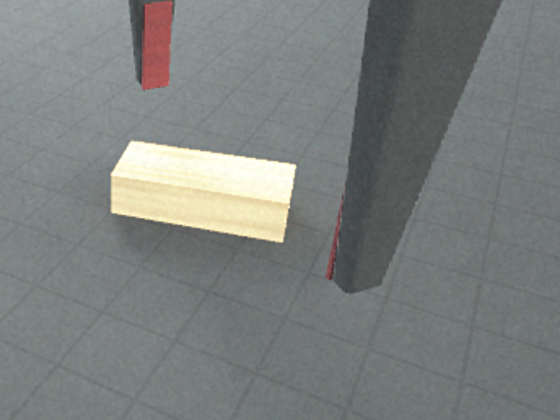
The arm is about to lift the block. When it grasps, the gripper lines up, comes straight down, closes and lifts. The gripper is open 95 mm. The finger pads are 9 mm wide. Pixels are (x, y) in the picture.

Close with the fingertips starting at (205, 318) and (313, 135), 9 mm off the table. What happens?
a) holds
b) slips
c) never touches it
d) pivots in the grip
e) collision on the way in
a
